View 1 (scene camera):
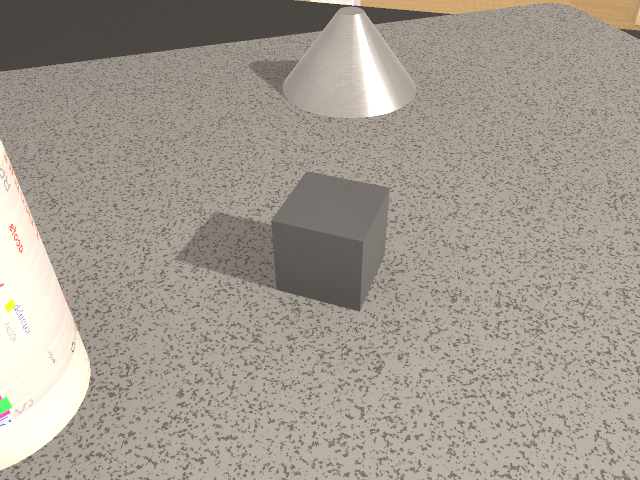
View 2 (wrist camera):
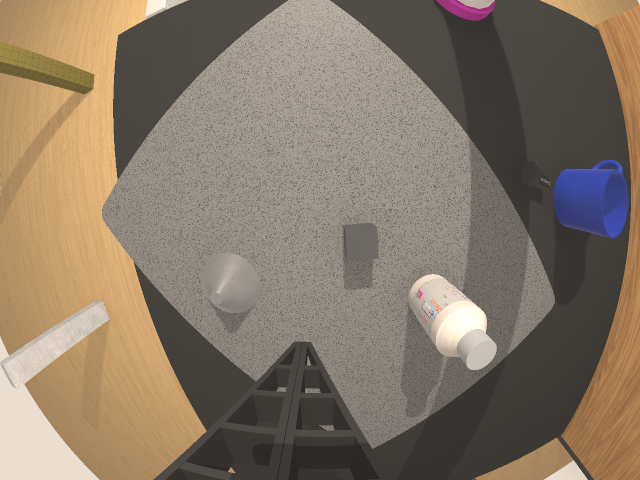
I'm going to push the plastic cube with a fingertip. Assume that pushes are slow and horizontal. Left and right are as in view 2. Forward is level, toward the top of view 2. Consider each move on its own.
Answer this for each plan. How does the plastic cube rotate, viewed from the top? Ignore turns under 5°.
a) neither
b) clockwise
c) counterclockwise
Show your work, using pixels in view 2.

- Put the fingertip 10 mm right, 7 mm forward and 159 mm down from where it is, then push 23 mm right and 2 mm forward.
Center of mass: (360, 241)
Path: (325, 248) to (347, 246)
Looking along the push, its line passes 7 mm right of the center of mass.
Pushing on the right turns it counterclockwise.
Answer: c

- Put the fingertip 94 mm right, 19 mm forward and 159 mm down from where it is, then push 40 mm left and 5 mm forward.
Center of mass: (360, 241)
Path: (406, 237) to (368, 232)
Looking along the push, its line passes 8 mm right of the center of mass.
Pushing on the right turns it counterclockwise.
Answer: c

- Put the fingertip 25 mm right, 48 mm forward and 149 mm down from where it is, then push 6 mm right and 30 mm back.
Center of mass: (360, 241)
Path: (341, 208) to (347, 239)
Looking along the push, its line passes 12 mm right of the center of mass.
Pushing on the right turns it counterclockwise.
Answer: c

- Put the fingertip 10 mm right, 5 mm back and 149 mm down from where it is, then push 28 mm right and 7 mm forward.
Center of mass: (360, 241)
Path: (325, 262) to (353, 256)
Looking along the push, its line passes 14 mm right of the center of mass.
Pushing on the right turns it counterclockwise.
Answer: c

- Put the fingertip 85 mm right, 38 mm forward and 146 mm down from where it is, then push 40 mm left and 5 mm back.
Center of mass: (360, 241)
Path: (403, 220) to (362, 225)
Looking along the push, its line passes 15 mm right of the center of mass.
Pushing on the right turns it counterclockwise.
Answer: c
